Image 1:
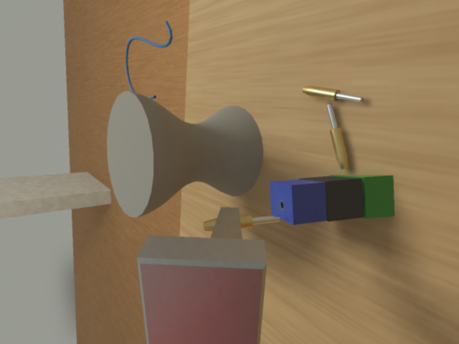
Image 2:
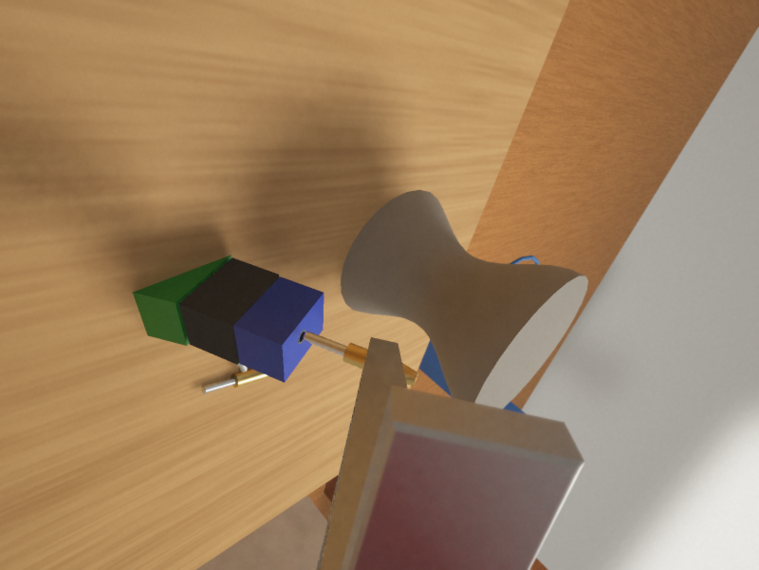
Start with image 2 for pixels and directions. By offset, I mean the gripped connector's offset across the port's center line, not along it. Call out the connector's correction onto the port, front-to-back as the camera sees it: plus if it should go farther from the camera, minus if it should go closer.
+8.0 mm

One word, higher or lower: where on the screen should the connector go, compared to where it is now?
lower
